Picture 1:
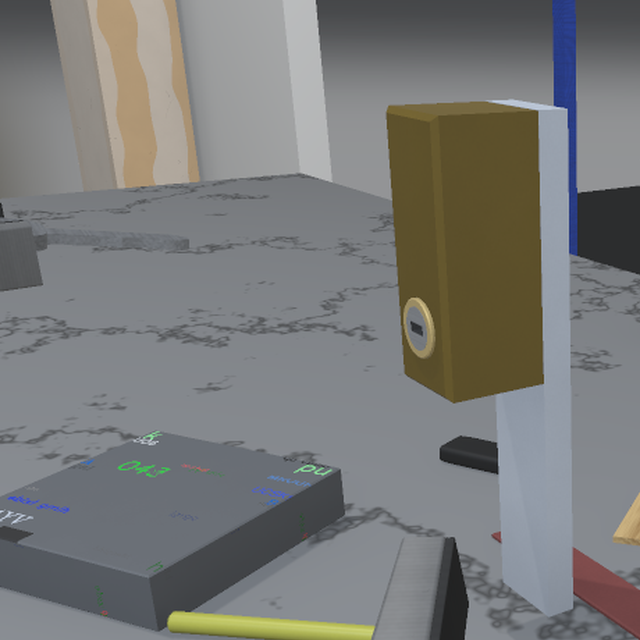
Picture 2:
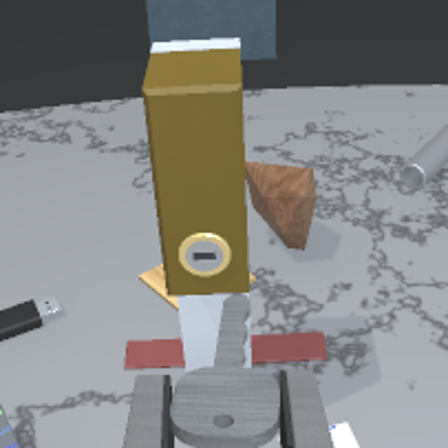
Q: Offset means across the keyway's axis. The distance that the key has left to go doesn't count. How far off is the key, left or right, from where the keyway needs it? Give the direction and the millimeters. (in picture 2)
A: 9.9 mm right

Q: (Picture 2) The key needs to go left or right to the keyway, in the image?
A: Left

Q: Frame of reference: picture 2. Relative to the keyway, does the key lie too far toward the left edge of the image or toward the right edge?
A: It lies too far toward the right edge.

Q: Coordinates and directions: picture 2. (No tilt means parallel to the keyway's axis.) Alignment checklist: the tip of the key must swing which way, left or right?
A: left

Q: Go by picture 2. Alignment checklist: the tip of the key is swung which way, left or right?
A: right

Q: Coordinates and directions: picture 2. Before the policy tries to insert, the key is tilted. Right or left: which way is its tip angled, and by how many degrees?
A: Right, 5 degrees

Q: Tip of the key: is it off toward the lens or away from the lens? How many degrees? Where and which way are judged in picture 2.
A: Away from the lens, 8°

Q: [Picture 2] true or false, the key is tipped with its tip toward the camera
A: false

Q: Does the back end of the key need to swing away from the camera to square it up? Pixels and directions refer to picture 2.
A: Yes

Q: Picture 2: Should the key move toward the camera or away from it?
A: away

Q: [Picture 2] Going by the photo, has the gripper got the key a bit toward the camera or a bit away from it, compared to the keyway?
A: A bit toward the camera, 34.8 mm.
